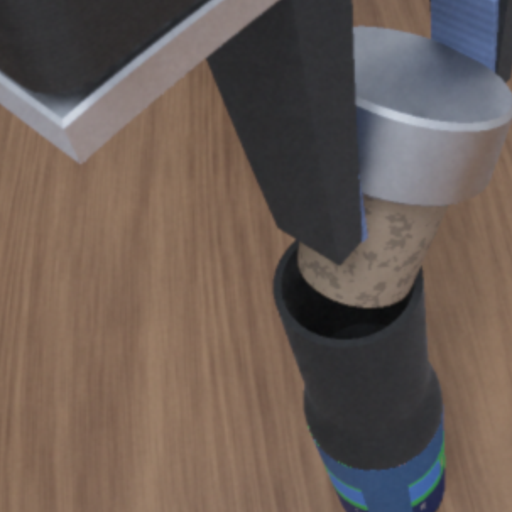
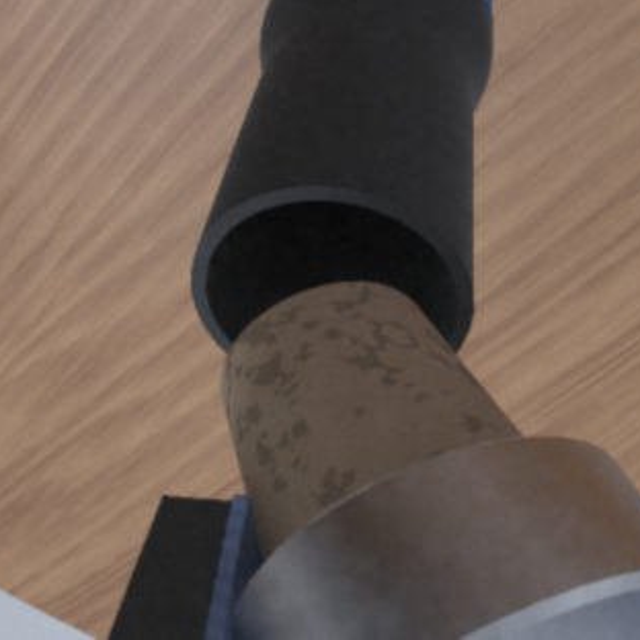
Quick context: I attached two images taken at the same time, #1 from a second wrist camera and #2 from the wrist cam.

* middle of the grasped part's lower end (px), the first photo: (355, 268)
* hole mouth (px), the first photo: (347, 280)
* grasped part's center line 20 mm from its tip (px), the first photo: (377, 189)
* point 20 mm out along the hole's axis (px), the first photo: (337, 225)
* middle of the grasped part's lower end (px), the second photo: (326, 365)
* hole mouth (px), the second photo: (330, 302)
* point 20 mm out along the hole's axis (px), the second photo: (309, 432)
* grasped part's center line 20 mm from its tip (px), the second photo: (394, 499)
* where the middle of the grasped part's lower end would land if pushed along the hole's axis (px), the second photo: (333, 321)
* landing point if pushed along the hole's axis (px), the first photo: (358, 286)

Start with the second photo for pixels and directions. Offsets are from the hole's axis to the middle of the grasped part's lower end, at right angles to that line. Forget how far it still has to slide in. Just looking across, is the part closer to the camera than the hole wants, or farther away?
farther away

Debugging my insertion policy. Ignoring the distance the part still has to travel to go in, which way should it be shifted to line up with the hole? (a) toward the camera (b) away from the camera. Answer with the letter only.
a

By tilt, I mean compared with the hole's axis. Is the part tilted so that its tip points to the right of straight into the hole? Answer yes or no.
no
